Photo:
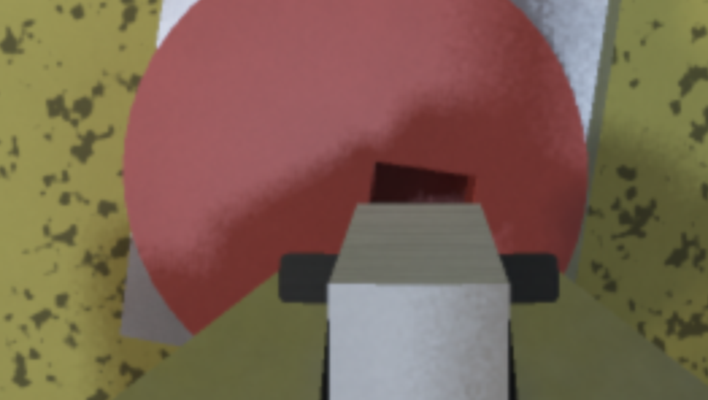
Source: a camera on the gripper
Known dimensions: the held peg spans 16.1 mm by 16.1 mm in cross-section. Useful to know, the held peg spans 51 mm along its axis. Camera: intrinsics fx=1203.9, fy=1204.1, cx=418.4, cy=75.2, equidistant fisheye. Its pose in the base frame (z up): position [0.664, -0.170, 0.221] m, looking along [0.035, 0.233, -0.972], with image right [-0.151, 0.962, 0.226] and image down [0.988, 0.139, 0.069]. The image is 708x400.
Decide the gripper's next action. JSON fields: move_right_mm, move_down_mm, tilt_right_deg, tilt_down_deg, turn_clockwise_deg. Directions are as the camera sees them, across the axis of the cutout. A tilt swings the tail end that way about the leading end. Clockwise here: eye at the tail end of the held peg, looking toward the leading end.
{"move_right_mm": 0.0, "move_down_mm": 0.1, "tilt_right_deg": 0, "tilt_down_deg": 0, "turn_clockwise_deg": 9}
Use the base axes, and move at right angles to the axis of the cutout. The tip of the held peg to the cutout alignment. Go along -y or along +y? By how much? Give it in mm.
0.0 mm
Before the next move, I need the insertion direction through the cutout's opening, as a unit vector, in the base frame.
[0.00, 0.23, -0.97]
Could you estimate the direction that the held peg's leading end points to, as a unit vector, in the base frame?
[0.00, 0.23, -0.97]
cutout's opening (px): (418, 219)
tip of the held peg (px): (418, 264)
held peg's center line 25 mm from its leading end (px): (418, 306)
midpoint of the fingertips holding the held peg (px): (418, 281)
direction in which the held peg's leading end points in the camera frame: [0.00, -0.04, 1.00]
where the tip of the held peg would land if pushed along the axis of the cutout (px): (418, 218)
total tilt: 0°
